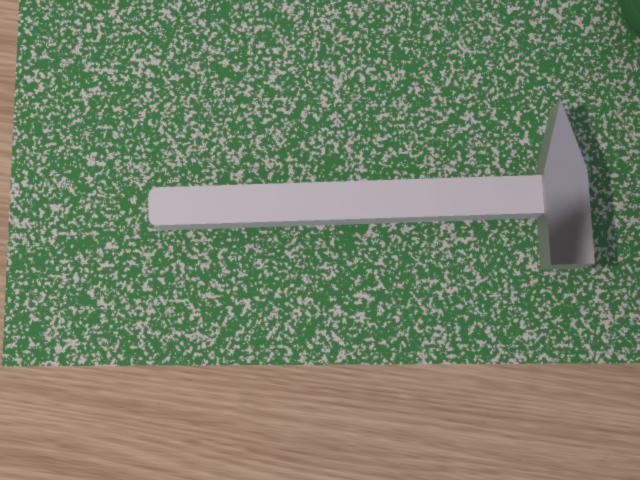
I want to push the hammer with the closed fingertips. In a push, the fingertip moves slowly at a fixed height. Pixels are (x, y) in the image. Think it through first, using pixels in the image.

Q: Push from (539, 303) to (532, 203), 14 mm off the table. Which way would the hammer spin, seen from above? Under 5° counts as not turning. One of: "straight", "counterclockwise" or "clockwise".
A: Center of mass: (532, 201)
Looking along the push, its line passes 1 mm left of the center of mass.
That leaves almost no lever to turn it.
Answer: straight
